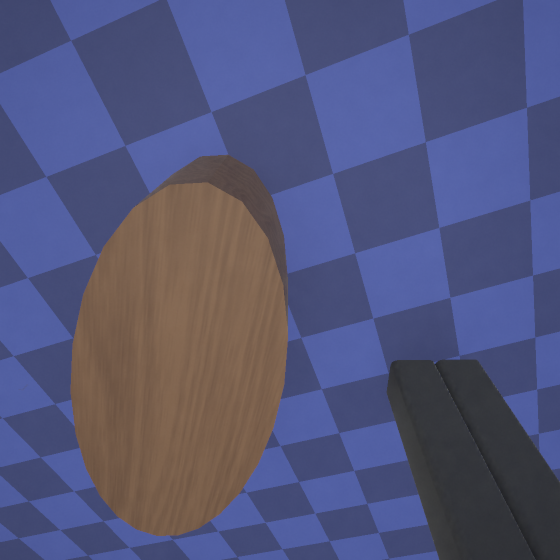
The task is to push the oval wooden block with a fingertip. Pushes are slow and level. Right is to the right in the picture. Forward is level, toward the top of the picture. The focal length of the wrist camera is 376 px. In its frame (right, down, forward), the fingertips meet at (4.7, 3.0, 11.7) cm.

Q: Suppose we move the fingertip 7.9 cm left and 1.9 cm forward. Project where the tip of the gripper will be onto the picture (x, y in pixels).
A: (169, 324)

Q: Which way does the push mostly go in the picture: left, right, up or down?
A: left

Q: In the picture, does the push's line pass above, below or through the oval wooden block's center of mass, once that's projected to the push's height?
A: Above it

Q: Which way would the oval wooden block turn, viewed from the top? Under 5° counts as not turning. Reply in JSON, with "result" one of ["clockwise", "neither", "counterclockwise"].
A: {"result": "counterclockwise"}

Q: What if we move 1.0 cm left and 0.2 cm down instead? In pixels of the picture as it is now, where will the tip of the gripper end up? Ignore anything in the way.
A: (397, 372)

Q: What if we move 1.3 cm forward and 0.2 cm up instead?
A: (441, 348)
